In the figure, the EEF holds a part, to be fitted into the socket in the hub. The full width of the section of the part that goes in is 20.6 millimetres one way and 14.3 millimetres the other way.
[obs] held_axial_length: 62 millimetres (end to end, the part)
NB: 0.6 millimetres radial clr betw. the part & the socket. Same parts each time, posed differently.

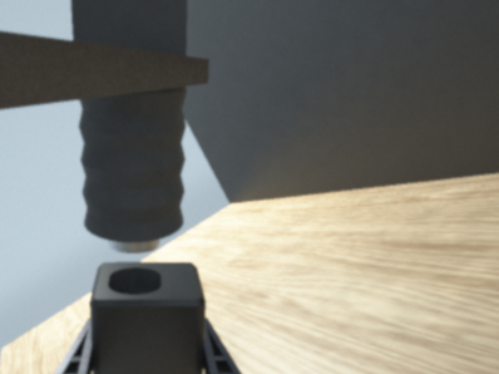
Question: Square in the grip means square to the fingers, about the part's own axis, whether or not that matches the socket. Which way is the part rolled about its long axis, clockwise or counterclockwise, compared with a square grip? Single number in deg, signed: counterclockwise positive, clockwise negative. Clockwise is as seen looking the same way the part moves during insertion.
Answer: -31

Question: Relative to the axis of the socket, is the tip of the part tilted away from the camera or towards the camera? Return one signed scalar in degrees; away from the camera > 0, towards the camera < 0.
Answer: 0

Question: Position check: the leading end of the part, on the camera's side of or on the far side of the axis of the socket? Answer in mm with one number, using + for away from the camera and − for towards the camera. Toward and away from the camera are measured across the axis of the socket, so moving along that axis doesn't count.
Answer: 0.0

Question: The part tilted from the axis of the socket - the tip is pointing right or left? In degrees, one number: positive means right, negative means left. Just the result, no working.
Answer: 0

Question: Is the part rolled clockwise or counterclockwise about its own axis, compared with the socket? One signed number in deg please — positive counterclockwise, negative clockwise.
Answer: 0
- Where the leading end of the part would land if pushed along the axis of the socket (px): [135, 280]

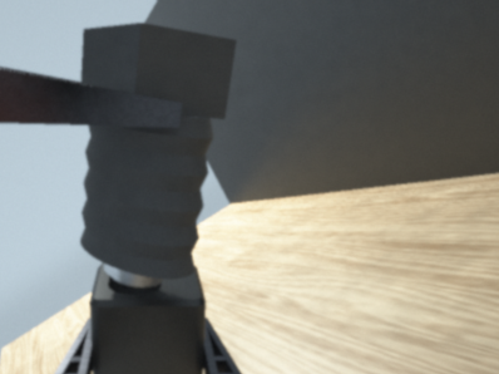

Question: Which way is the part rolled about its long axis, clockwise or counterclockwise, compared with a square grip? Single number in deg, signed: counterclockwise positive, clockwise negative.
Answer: 30

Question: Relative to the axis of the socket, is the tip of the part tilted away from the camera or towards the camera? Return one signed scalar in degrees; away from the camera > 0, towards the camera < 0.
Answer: -2

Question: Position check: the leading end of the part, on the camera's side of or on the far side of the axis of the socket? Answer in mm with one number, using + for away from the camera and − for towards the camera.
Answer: -3.7

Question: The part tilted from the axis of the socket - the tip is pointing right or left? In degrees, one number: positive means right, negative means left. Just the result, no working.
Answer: -6

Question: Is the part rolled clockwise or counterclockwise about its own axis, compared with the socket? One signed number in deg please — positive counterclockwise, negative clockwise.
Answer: 28
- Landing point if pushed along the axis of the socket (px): [132, 285]

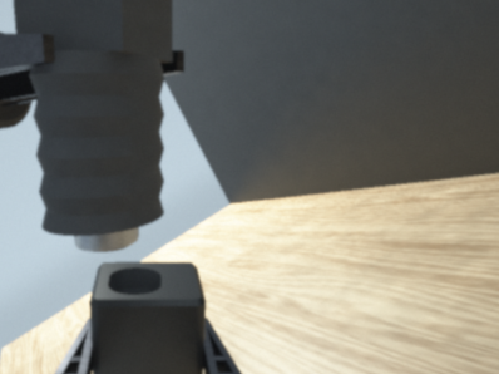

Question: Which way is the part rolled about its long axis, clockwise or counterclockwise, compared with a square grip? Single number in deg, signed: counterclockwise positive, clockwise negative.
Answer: 20

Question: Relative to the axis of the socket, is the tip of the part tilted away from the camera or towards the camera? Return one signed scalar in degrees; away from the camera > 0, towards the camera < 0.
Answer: -3

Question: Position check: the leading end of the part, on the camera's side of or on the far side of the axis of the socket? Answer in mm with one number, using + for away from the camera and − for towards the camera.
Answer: -9.4

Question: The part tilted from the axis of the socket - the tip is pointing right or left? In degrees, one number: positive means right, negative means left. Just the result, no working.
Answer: 0

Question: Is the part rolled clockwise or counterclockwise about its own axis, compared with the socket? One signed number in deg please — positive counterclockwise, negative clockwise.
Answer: -21
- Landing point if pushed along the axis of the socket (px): [109, 293]

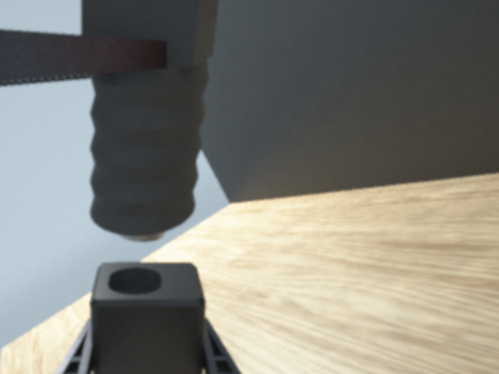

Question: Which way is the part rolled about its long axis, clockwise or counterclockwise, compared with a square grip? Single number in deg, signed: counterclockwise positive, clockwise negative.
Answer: 0

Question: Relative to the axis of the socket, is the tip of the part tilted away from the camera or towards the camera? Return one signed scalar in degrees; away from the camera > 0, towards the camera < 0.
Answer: 7

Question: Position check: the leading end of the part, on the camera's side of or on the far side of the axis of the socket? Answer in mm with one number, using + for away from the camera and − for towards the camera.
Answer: 0.5

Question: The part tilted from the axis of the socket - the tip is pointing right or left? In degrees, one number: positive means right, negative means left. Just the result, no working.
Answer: -3

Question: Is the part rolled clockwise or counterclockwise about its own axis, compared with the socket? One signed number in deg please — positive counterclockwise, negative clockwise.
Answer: -14
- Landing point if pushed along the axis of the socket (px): [143, 279]

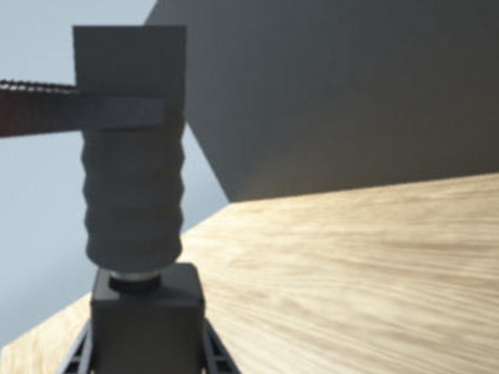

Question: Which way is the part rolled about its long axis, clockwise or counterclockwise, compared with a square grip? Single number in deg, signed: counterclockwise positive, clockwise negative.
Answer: 0

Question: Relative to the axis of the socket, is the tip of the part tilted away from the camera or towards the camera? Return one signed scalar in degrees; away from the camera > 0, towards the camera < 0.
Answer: 0

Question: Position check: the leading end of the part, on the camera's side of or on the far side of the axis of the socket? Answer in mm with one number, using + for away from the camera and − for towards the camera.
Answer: 0.0

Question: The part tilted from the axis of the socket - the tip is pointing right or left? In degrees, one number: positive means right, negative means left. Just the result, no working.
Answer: 0

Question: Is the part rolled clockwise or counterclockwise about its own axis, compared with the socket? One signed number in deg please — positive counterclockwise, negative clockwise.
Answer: 0
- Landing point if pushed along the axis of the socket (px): [135, 280]

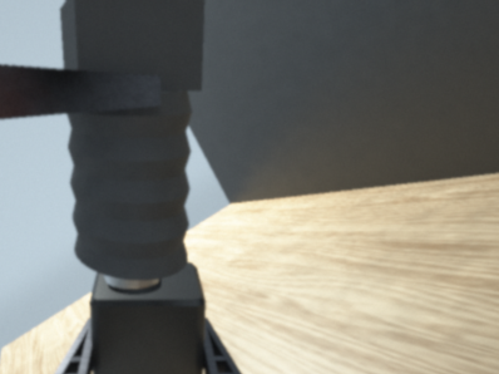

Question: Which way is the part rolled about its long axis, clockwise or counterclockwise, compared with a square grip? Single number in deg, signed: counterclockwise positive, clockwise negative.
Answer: 14

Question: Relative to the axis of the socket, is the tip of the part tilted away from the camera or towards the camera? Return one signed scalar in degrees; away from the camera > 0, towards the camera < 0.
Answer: 0

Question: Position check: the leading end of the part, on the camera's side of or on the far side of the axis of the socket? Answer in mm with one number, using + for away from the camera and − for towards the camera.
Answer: -16.4

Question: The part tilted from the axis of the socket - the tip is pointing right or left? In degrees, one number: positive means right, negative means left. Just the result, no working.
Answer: 0

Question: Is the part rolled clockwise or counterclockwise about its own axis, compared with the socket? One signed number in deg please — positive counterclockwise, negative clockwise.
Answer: 13
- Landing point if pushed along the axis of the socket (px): [130, 303]

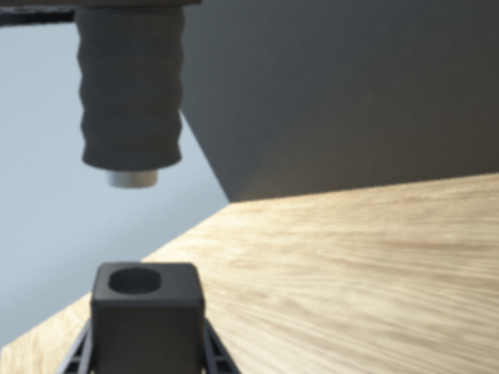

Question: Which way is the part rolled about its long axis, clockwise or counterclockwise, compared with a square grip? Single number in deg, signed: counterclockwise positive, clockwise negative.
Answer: -26

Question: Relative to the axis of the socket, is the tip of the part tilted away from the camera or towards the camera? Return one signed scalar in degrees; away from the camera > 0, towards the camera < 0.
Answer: 1

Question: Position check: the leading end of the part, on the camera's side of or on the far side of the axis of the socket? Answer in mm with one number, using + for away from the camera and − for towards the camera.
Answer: 6.5

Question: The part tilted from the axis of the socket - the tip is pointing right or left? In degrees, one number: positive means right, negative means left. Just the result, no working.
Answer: 0

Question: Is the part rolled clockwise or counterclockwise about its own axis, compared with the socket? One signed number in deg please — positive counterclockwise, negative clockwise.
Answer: 0
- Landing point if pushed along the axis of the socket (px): [133, 272]

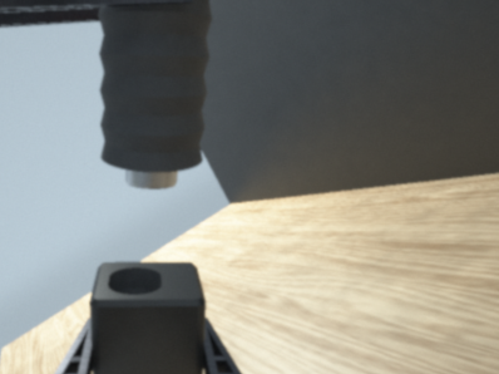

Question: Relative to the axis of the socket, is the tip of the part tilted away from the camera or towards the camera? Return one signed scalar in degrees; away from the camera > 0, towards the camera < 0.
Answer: 2

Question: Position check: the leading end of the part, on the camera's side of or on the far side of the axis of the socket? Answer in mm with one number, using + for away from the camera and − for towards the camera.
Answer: 4.1

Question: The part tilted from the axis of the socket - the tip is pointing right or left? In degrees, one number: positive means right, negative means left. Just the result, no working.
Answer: -2

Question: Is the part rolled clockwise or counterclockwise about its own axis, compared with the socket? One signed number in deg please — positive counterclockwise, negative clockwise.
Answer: 0
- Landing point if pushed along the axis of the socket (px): [151, 275]
